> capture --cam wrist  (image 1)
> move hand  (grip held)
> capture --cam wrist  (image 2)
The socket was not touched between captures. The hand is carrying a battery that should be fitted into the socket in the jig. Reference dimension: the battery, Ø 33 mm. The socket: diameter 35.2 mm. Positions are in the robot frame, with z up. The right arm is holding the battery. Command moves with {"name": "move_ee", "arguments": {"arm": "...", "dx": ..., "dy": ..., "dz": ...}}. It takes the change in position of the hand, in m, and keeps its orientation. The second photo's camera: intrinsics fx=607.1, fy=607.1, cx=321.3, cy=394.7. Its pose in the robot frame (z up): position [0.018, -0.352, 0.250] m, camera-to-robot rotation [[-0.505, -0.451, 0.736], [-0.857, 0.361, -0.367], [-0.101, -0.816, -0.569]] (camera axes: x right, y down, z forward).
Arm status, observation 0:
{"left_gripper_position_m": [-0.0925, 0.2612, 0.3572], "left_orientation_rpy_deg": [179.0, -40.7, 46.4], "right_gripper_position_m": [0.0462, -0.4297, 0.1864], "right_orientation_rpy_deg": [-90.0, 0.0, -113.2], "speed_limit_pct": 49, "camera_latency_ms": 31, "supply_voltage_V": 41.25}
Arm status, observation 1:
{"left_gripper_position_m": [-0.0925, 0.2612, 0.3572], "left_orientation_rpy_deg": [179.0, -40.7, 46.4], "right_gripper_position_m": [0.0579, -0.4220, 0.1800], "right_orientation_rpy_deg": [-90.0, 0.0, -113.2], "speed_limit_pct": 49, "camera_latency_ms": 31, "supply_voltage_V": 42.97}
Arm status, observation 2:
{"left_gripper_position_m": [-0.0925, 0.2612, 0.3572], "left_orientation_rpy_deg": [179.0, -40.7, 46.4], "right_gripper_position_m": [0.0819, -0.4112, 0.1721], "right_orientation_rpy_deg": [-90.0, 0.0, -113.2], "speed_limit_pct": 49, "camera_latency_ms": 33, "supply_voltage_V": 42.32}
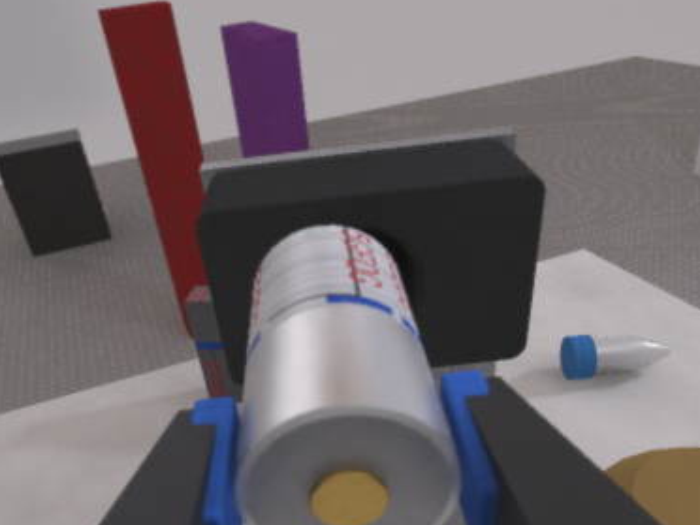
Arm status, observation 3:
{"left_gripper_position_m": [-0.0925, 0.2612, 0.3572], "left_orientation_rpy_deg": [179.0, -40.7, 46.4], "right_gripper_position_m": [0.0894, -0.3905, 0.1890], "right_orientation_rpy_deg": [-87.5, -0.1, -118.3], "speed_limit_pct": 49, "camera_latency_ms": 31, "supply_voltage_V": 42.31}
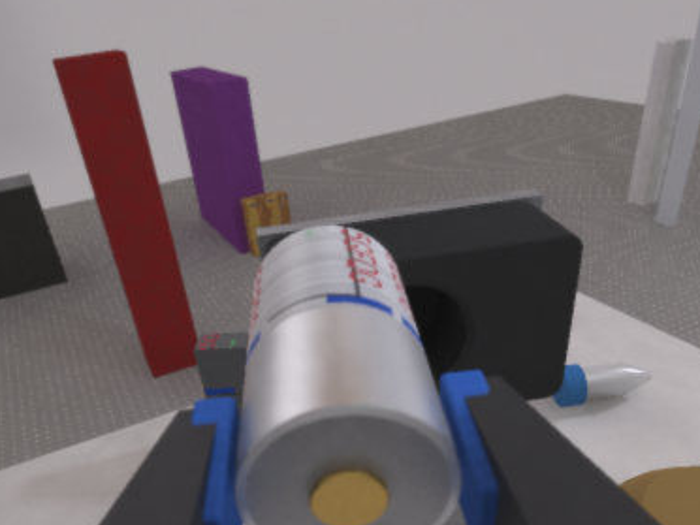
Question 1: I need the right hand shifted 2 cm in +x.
{"name": "move_ee", "arguments": {"arm": "right", "dx": 0.0200, "dy": 0.0000, "dz": 0.0000}}
